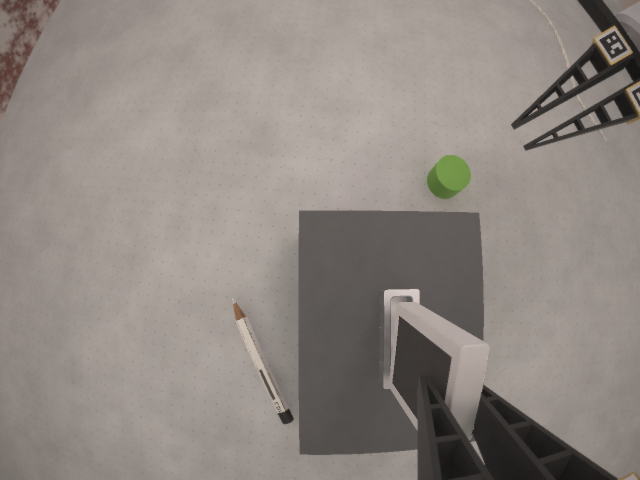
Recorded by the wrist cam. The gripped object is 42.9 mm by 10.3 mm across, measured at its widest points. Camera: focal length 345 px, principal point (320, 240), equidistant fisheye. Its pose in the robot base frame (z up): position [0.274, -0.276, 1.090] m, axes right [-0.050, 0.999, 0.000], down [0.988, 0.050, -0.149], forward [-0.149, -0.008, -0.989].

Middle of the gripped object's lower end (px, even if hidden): (403, 346)
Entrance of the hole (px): (402, 339)
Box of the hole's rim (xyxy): [390, 296, 412, 382]
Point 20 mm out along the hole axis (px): (412, 345)
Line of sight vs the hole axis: 15.8 degrees
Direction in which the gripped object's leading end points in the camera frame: [-0.09, -0.04, 1.00]
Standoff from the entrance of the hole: 1.23 cm
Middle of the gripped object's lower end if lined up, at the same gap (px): (408, 343)
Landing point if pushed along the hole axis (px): (397, 342)
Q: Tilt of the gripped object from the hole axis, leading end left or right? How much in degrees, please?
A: Left, 5.1 degrees
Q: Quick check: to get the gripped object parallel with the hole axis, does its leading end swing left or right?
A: Right
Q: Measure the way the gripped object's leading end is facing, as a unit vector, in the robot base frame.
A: [-0.18, -0.10, -0.98]
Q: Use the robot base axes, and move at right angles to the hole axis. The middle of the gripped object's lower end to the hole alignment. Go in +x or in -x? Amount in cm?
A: -x, 0.15 cm
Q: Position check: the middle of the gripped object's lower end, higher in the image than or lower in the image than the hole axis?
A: Lower
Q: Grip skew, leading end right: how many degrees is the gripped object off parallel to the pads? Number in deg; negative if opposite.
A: -5.1
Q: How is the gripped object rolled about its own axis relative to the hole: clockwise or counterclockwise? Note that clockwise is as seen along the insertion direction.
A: Clockwise
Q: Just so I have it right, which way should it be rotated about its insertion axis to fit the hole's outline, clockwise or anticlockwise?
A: Anticlockwise
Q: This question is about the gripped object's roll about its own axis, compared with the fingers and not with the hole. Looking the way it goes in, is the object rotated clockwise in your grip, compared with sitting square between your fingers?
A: Yes
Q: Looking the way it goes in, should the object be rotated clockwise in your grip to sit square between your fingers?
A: No
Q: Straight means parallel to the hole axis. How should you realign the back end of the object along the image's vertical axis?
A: Tilt it up
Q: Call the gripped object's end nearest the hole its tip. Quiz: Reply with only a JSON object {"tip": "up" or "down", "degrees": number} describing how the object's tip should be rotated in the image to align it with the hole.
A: {"tip": "down", "degrees": 10.6}
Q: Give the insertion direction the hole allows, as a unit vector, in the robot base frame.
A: [0.00, 0.00, -1.00]
